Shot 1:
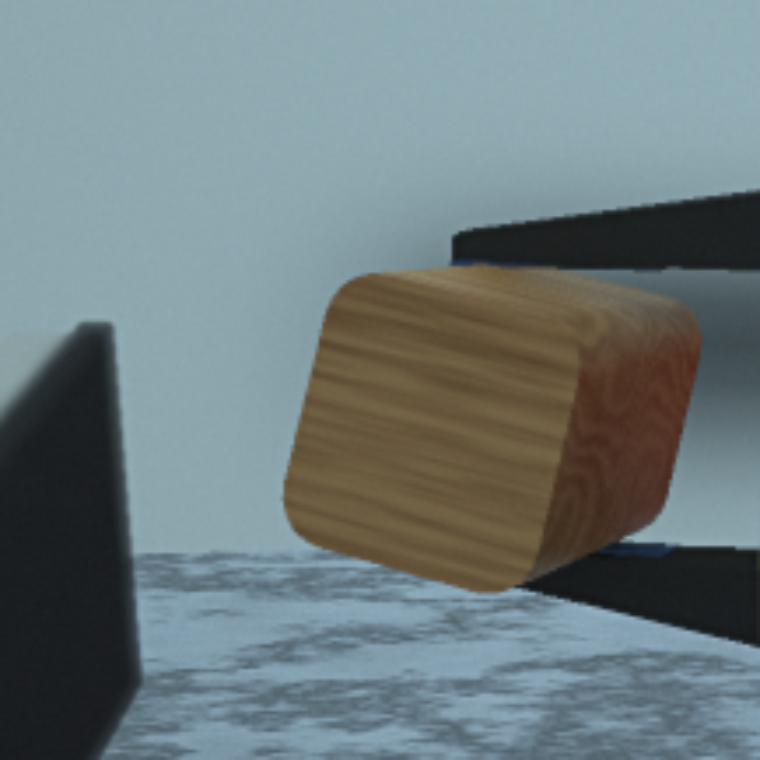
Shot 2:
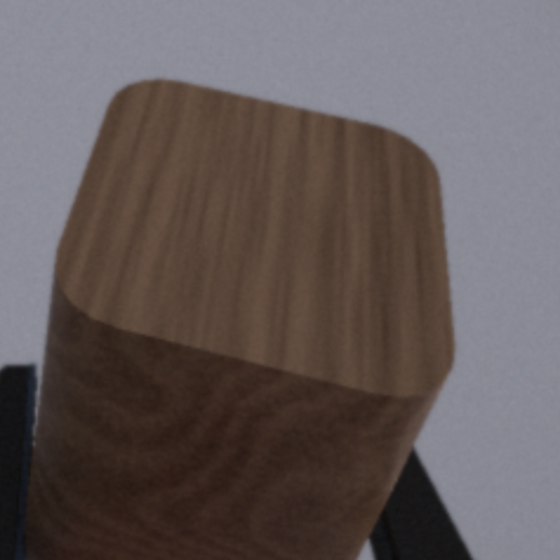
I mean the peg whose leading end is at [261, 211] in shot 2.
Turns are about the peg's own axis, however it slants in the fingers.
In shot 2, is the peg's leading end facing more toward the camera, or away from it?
toward
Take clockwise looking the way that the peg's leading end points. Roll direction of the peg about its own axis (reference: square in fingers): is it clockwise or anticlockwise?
anticlockwise
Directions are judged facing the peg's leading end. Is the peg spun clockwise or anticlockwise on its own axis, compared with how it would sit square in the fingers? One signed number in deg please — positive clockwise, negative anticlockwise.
12.8
